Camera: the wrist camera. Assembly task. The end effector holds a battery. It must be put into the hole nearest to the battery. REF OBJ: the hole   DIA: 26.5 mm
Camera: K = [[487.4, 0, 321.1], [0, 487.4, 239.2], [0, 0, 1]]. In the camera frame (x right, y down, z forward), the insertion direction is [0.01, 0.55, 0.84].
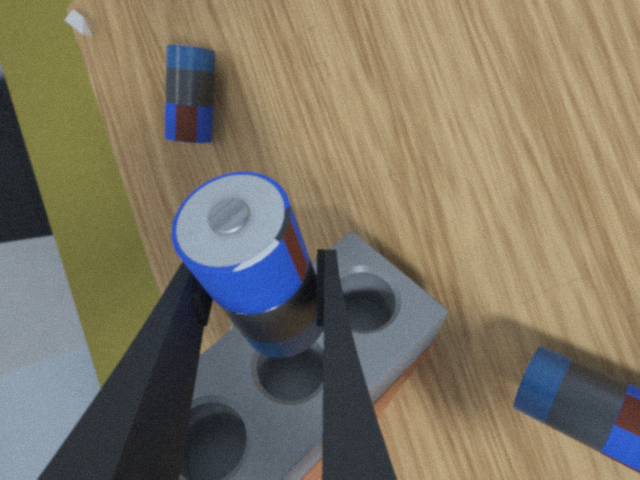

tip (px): (284, 315)
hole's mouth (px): (291, 363)
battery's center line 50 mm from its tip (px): (229, 217)
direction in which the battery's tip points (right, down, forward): [0.17, 0.54, 0.83]
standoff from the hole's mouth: 45 mm
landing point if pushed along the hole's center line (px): (293, 365)
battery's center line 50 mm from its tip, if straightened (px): (265, 215)
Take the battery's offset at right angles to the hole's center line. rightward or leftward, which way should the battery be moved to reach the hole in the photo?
leftward
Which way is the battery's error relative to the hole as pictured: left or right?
Right
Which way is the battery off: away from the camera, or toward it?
toward
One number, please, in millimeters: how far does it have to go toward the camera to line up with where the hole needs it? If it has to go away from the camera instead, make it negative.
-1 mm
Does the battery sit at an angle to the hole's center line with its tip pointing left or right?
right
